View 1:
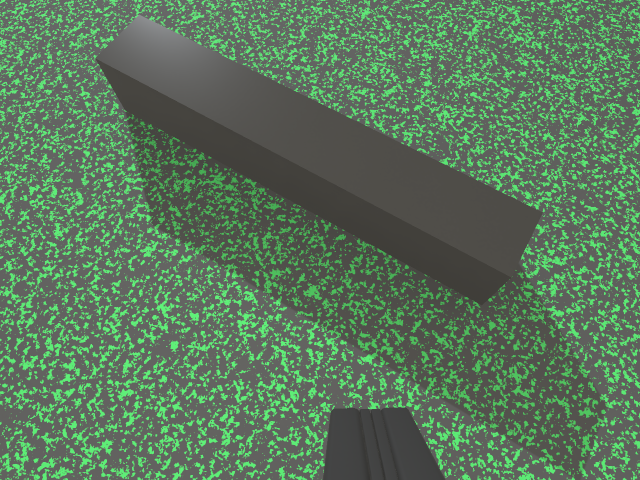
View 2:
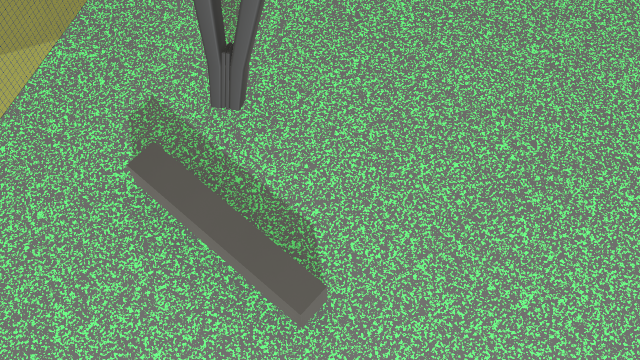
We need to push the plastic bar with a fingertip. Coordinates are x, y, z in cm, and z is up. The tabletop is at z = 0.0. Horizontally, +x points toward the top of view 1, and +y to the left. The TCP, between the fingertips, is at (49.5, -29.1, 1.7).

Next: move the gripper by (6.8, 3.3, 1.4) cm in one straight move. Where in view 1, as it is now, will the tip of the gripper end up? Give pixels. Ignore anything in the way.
(226, 137)

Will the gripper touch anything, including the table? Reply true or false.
false

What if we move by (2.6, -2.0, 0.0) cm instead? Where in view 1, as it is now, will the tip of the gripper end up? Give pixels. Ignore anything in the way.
(452, 319)

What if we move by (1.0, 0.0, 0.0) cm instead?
(368, 394)
